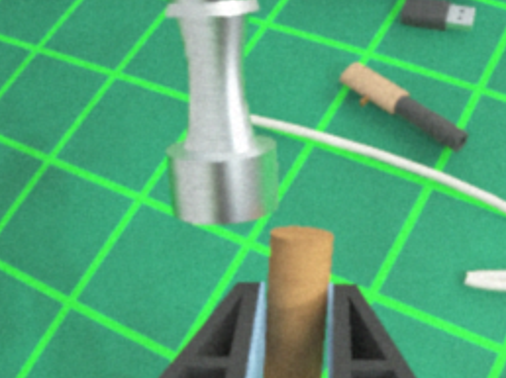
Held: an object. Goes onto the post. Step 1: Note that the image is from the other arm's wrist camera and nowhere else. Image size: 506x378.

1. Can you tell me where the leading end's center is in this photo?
(225, 207)
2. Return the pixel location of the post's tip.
(301, 233)
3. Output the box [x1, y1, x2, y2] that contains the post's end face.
[270, 226, 333, 241]
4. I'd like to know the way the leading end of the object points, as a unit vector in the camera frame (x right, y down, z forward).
[0.04, 0.93, 0.37]
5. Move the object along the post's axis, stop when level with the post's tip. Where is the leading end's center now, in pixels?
(224, 219)
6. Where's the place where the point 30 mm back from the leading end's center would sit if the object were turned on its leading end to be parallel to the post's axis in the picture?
(232, 55)
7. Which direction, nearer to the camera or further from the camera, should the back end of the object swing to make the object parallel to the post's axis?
further
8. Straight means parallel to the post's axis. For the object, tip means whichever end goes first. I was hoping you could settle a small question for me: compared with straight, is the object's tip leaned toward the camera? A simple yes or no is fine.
No
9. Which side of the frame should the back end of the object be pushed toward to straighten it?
Right
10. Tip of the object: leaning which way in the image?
Right
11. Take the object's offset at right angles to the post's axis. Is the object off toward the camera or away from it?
away
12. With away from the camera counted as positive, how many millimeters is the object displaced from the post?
8.6 mm
